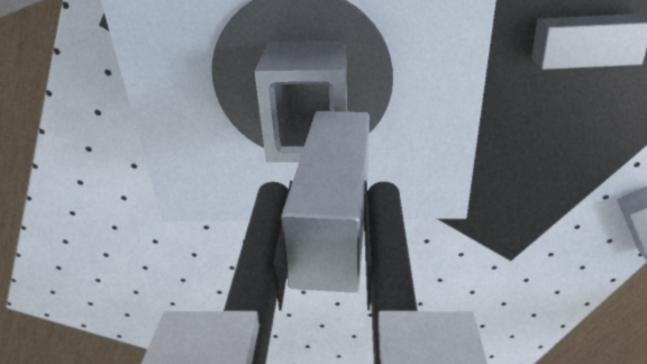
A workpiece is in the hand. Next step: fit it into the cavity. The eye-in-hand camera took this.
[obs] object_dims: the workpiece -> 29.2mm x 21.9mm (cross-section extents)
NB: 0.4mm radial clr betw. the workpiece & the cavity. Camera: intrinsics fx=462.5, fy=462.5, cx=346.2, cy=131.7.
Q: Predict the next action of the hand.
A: Swing the workpiece's rear end 4.4° to the right, pivoting on its leading end. Shift the workpiece 17.4 mm to the left and 4.8 mm nearer to the camera. Then push it straight in.

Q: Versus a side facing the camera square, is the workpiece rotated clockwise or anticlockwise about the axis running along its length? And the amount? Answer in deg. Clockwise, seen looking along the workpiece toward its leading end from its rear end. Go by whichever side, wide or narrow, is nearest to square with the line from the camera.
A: Anticlockwise, 9.7°
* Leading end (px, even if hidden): (342, 142)
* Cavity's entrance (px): (303, 118)
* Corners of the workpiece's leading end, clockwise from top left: (316, 111), (367, 113), (366, 171), (319, 170)
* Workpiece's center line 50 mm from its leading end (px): (328, 220)
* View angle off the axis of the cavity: 28.2°
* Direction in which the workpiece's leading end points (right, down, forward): [0.08, -0.48, 0.88]
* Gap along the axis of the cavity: 8.4 mm
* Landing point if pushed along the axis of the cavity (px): (342, 132)
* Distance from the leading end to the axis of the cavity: 18.1 mm
